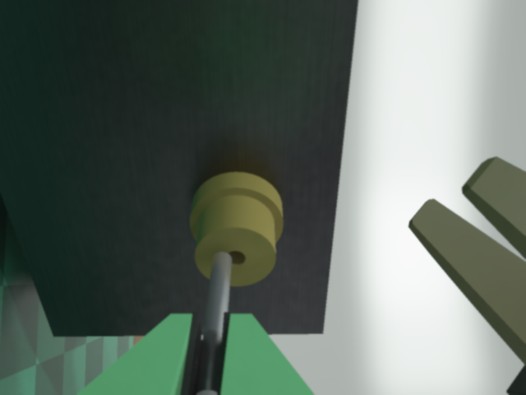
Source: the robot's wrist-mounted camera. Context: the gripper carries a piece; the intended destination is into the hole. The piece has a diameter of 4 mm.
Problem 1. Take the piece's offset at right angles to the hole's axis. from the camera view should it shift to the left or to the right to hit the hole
to the right

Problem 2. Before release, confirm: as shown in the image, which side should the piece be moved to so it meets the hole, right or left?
Right

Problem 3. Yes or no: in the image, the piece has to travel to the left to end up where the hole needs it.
No

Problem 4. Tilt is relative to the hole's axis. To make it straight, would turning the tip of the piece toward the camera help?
Yes

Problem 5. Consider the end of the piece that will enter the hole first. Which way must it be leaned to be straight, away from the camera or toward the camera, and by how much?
Toward the camera, 4°

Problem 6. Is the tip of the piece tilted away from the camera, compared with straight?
Yes

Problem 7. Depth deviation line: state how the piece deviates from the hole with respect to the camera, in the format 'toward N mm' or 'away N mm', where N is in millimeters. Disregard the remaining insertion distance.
toward 1.0 mm

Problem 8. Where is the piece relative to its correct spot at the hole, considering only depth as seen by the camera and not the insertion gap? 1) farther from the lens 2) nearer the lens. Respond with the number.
2

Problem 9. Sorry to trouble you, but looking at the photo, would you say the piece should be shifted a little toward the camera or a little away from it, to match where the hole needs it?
away
